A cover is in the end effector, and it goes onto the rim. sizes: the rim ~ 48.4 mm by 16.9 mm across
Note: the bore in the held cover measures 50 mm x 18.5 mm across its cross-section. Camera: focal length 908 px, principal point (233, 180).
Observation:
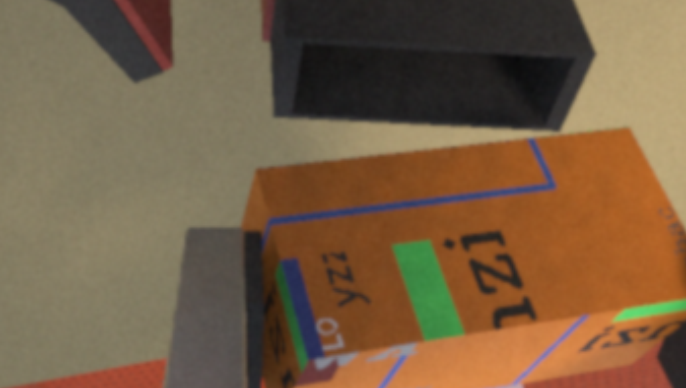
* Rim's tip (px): (429, 86)
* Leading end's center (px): (425, 192)
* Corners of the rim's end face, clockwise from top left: (284, 37), (596, 54), (560, 131), (273, 117)
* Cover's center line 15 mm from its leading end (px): (460, 283)
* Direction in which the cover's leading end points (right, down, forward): [-0.21, -0.83, 0.52]
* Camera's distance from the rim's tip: 14.9 cm
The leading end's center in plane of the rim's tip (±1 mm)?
No
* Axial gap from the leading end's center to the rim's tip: 2.08 cm
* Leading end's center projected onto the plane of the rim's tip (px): (406, 95)
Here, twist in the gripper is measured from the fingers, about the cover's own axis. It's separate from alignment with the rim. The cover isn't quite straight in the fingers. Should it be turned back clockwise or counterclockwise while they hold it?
It should be turned back counterclockwise, 7 degrees.
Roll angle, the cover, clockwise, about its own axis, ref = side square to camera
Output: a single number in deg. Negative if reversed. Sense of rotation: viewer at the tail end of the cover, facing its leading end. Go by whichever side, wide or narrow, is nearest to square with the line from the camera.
28
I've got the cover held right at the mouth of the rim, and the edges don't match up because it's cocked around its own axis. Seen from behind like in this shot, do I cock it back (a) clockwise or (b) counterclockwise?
b
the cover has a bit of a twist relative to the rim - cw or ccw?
cw
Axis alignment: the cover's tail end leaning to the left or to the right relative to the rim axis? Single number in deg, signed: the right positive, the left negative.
9
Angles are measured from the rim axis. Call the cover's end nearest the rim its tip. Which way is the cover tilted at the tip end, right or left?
Left
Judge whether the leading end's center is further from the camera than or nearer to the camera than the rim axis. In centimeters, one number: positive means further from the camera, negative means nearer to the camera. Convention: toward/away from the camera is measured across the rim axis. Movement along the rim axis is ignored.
0.08
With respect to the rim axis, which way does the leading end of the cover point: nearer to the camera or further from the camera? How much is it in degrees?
Nearer, 13 degrees
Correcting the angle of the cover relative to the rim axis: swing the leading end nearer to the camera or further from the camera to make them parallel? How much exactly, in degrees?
Further, 13 degrees
